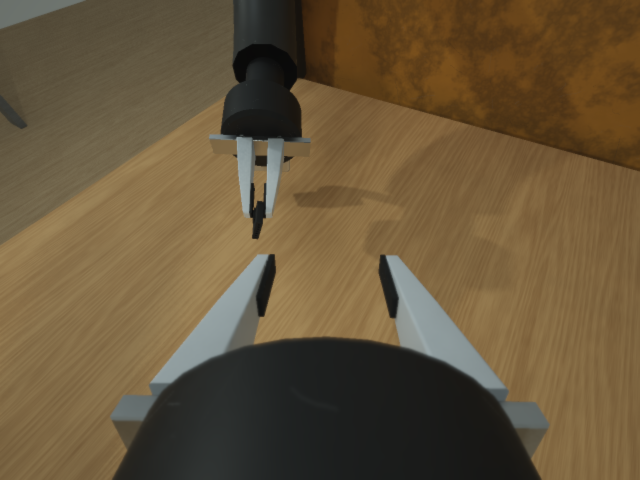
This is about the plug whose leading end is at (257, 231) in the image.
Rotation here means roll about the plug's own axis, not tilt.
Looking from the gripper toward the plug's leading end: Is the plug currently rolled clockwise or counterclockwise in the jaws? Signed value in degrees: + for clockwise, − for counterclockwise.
-13
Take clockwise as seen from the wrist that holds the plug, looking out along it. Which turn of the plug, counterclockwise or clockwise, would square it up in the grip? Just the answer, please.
Clockwise
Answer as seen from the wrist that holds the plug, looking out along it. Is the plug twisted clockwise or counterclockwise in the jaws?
Counterclockwise
